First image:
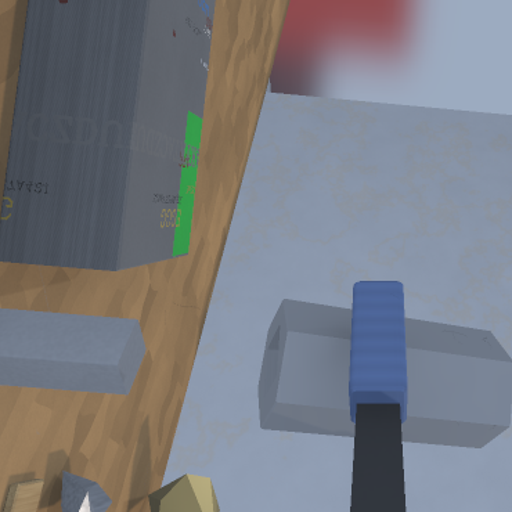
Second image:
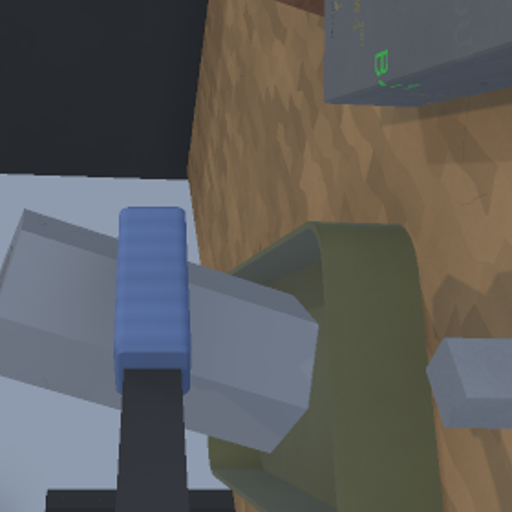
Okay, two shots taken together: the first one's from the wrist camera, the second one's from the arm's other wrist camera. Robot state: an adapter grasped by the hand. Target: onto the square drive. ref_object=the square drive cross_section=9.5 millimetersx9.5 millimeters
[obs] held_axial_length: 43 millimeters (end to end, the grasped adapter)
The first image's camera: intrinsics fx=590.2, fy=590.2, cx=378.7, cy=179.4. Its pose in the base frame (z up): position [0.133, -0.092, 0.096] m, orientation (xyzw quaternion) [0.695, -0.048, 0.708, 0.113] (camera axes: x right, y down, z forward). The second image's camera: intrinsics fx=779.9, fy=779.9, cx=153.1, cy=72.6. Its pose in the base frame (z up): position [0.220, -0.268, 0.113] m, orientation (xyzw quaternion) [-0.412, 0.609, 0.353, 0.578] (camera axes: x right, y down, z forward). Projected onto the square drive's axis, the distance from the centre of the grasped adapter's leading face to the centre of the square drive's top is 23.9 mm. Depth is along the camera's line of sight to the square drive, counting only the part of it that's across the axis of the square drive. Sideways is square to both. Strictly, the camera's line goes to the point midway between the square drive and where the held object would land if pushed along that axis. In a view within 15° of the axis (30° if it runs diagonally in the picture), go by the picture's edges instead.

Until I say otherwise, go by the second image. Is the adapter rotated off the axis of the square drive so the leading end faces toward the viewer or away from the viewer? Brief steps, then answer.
If it were straight, the adapter would be seen about 76° from end-on
It's seen about 66° from end-on
Its rear end leans 76 - 66 = 10° toward the viewer, so its leading end points away from the viewer
Final answer: Away
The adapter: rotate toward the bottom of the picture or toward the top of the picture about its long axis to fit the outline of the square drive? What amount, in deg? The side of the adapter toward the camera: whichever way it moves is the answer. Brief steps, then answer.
Across its leading end, its midline runs from (278, 318) to (290, 432)
Matched to the square drive, that would run from (281, 314) to (286, 435)
So it's rolled about 6° toward the top of the picture
Final answer: Down, 6°
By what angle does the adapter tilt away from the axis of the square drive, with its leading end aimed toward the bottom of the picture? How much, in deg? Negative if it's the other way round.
14
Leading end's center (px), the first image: (271, 361)
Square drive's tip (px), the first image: (132, 356)
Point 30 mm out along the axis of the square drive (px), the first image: (304, 370)
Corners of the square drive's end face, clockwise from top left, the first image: (137, 317), (146, 349), (127, 396), (117, 365)
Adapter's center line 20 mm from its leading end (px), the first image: (376, 374)
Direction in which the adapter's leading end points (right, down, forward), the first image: [-0.93, -0.21, -0.30]
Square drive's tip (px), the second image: (445, 382)
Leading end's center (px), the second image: (284, 371)
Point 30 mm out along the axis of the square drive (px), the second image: (244, 379)
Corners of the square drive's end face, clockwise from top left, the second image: (445, 335), (467, 396), (445, 429), (425, 369)
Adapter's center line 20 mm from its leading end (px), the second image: (156, 332)
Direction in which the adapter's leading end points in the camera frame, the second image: [0.93, 0.33, 0.15]
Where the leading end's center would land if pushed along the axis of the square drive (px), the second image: (442, 373)
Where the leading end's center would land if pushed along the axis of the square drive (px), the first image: (135, 350)
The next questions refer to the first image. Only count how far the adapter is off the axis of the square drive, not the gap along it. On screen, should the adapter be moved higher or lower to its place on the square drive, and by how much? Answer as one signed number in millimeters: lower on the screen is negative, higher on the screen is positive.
-1.0 mm
